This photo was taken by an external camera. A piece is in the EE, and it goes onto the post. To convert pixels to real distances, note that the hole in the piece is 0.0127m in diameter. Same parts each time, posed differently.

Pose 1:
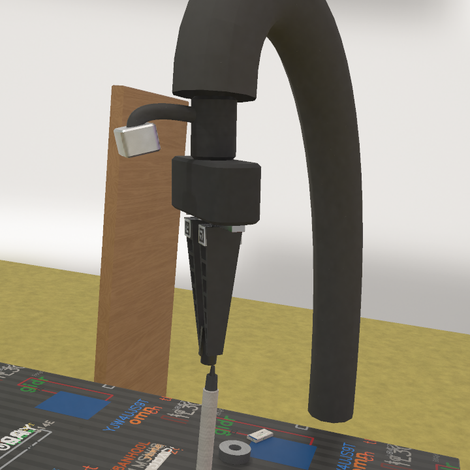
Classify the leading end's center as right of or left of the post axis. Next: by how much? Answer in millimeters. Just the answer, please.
left, 4.7 mm

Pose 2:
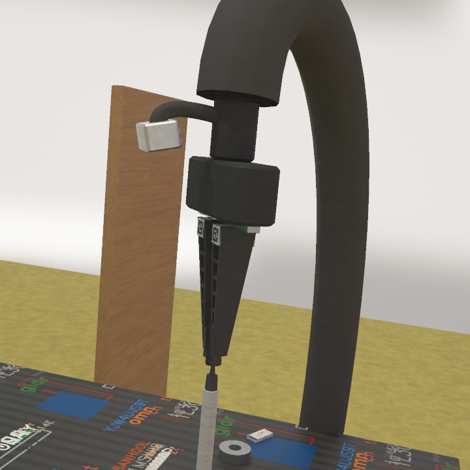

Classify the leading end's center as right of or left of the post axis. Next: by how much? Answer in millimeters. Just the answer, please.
right, 0.1 mm

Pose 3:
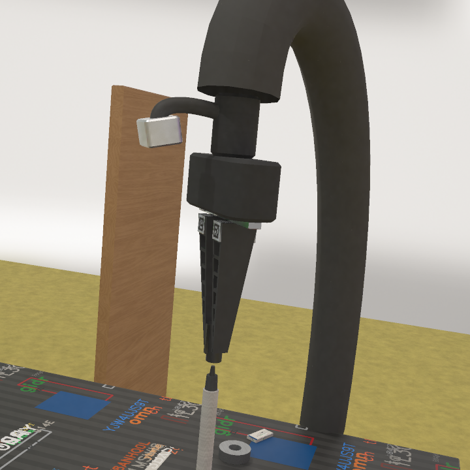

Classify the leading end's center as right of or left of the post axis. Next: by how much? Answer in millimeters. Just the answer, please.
0.0 mm

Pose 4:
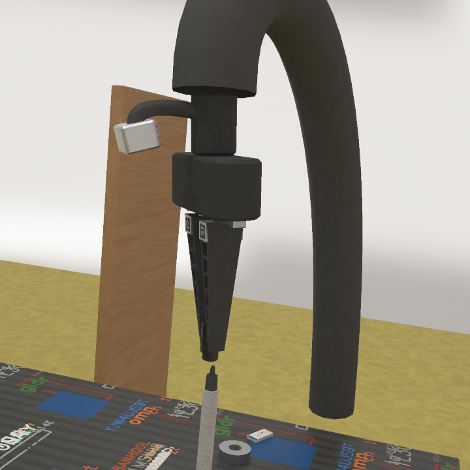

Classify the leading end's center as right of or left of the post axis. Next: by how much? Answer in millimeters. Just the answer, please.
left, 3.5 mm

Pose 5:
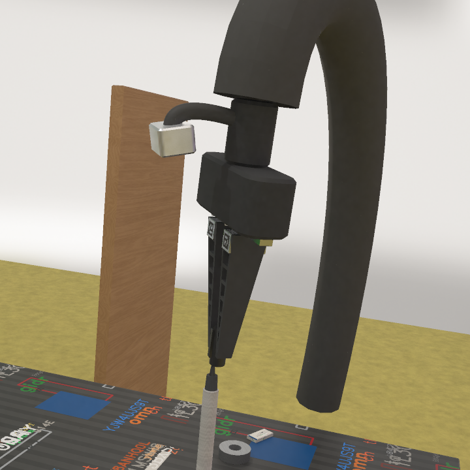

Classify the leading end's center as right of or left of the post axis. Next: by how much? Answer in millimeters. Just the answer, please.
right, 3.5 mm

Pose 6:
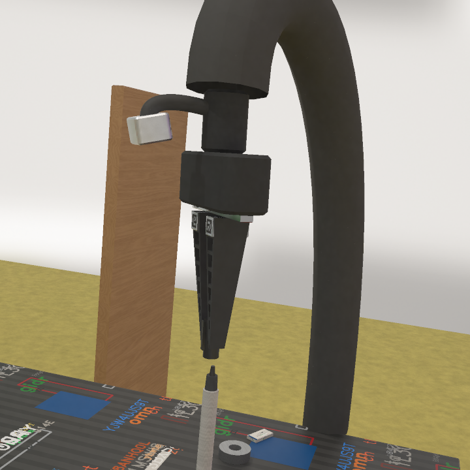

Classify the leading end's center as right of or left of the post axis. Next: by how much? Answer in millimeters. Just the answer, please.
left, 2.9 mm

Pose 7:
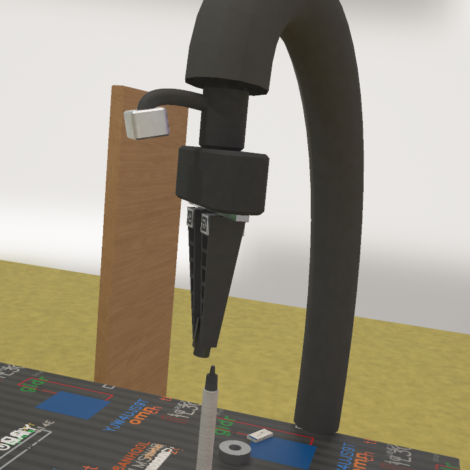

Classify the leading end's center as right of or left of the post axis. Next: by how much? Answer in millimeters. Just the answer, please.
left, 11.9 mm
